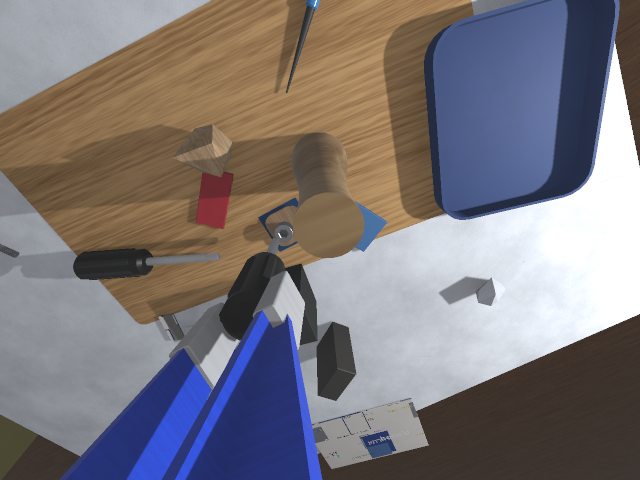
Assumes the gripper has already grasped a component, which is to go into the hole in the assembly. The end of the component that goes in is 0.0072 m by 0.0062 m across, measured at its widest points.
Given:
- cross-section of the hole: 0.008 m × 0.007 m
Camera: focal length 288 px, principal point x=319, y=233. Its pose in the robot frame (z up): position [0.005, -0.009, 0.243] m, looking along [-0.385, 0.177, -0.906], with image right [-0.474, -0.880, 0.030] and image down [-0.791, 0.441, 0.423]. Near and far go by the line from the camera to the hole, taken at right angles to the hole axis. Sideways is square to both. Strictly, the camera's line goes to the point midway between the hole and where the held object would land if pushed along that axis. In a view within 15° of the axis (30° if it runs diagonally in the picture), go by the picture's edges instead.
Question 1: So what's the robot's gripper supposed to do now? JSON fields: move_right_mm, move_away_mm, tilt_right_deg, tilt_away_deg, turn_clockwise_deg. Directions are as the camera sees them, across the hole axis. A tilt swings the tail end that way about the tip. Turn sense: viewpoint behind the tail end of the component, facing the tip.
{"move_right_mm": 3.9, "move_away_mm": -4.7, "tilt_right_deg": -1, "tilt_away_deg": 8, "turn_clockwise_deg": -1}

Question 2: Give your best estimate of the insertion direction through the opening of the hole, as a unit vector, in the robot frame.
[-0.10, 0.00, -1.00]

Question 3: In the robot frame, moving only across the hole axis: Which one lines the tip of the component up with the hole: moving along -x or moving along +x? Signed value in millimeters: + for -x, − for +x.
0.2

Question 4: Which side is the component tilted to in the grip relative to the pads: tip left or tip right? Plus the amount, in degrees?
left, 3 degrees
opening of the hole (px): x=283, y=233
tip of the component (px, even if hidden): x=275, y=241
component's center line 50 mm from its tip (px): x=268, y=261
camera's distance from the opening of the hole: 25.3 cm
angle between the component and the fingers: 5 degrees
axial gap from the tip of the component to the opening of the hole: 11.8 mm
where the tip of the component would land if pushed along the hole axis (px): x=277, y=236
